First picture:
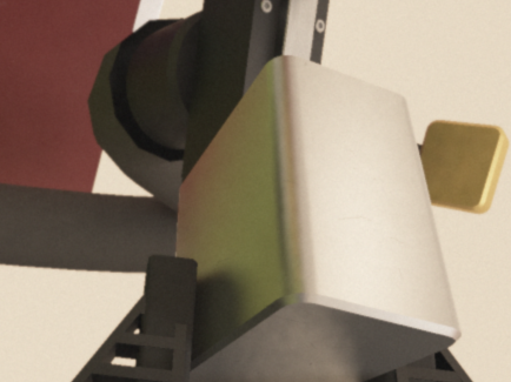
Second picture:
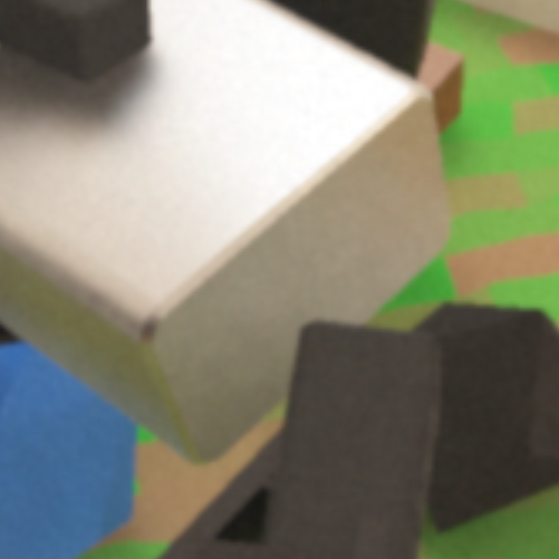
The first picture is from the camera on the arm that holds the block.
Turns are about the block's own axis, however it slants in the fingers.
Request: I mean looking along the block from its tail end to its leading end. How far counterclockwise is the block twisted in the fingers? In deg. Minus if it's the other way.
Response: -15

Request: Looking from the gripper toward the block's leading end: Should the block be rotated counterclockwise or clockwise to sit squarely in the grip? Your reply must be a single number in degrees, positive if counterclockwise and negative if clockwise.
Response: 15

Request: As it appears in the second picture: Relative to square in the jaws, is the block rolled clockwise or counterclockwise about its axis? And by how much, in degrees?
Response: 15° counterclockwise
